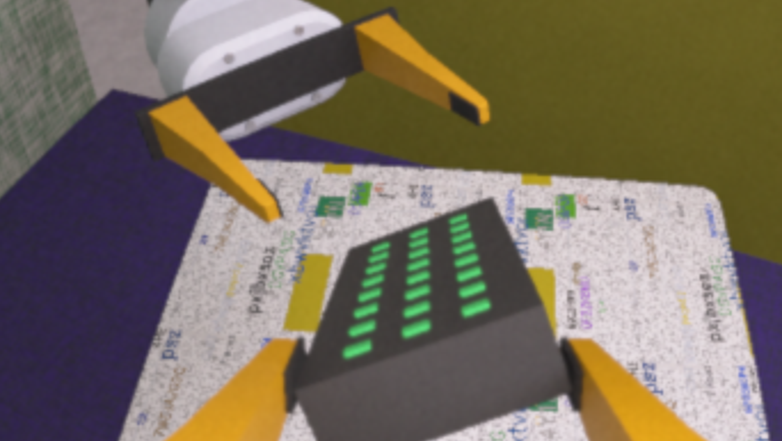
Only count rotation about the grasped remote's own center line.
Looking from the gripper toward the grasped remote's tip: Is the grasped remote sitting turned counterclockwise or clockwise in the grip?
counterclockwise
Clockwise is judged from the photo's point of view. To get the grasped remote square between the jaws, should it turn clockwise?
yes
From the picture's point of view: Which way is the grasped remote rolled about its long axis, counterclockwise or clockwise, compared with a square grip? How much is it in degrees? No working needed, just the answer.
counterclockwise, 20°
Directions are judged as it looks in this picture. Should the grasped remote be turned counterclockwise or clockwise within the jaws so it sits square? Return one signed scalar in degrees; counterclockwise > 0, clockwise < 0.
-20
